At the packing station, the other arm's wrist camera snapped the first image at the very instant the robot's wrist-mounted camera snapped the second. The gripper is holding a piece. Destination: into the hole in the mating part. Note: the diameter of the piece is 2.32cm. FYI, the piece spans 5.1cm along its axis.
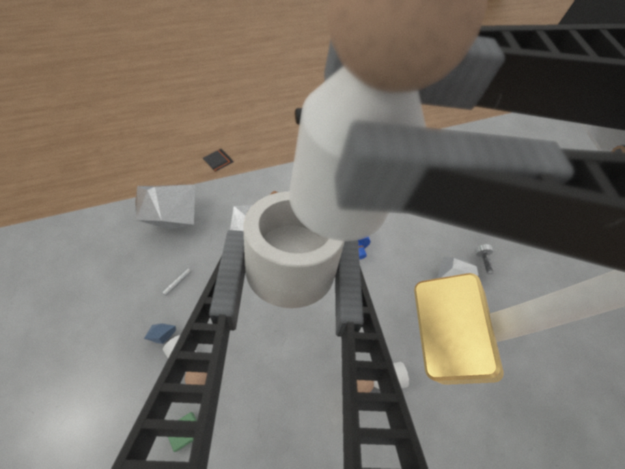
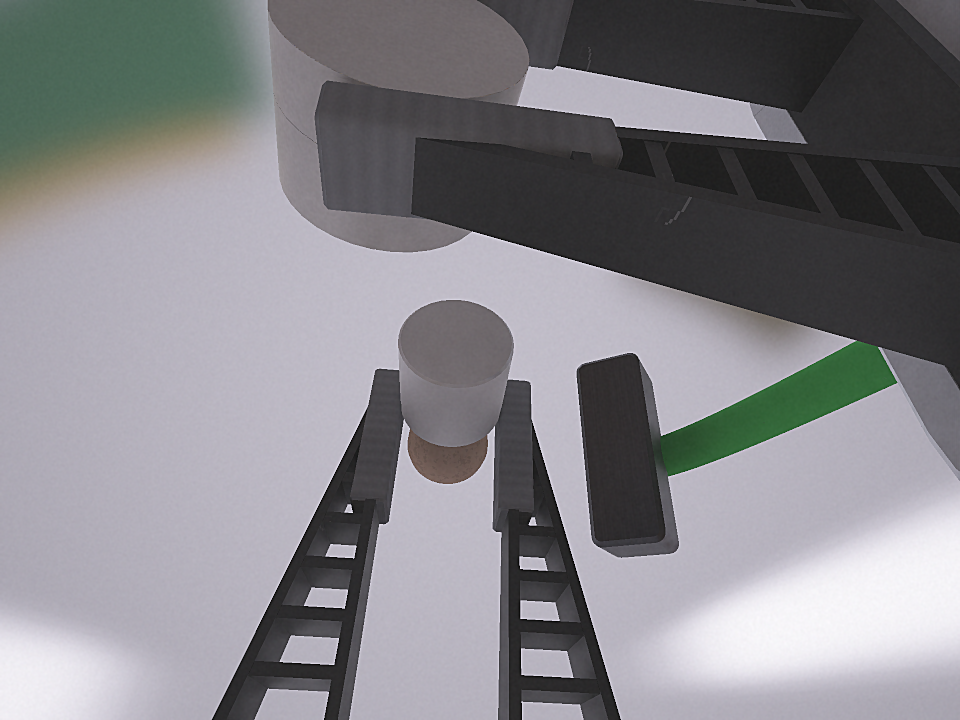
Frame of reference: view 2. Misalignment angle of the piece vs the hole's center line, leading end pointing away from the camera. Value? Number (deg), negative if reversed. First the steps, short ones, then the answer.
Leading end at (456, 339)
50 mm back along its center line: (446, 459)
If it were straight, that would be at (420, 451)
The difference has a component of 4.6 px closer to the camera
At about 3.34 px/mm, that's 4.6 / 3.34 = 1.4 mm
Its tail end leans asin(1.4 / 50) = 2° that way, so its leading end points farther from the camera
=> 2

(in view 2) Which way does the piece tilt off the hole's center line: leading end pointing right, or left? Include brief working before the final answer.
Leading end at (456, 339)
50 mm back along its center line: (446, 459)
If it were straight, that would be at (420, 451)
The difference has a component of 27.1 px right
At about 3.67 px/mm, that's 27.1 / 3.67 = 7.4 mm
Its tail end leans asin(7.4 / 50) = 9° that way, so its leading end points left
=> Left

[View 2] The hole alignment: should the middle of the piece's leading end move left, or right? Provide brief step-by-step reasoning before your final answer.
Leading end at (456, 339), hole at (387, 182)
Gap along the axis ≈ 27.4 mm
Pushed straight in, it lands at (490, 235)
Its miss has a component of 112.2 px right
Scale that way ≈ 6.29 px/mm
Offset = 112.2 / 6.29 = 17.8 mm
=> Left

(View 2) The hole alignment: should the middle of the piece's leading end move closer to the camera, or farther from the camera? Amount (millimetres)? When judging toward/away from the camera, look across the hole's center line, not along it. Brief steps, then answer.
View 2: leading end at (456, 339), hole at (387, 182)
View 1: leading end at (338, 200), hole at (295, 224)
Let g be the gap along the axis, d the offset away from view 2's camera, and s the offset to the right in view 2
s ≈ 17.9 mm
In view 2 it looks 27.2 mm out along the axis: 0.8 g - 0.59 d + 0.07 s = 27.2
In view 1 it looks 9.3 mm across the axis (right is positive): -0.99 d + 0.16 s = 9.3
Solving: g = 27.6 mm, d = -6.5 mm
=> Farther, 6.5 mm
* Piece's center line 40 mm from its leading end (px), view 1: (400, 19)
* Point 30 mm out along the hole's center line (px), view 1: (304, 144)
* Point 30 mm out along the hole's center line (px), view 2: (373, 303)
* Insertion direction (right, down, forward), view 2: [0.24, -0.57, -0.78]
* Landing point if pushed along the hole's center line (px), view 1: (322, 269)

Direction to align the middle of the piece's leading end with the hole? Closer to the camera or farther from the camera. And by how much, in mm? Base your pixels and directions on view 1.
Farther, 16.0 mm

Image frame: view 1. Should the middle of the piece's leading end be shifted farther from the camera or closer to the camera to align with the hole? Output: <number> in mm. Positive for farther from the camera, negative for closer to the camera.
16.0
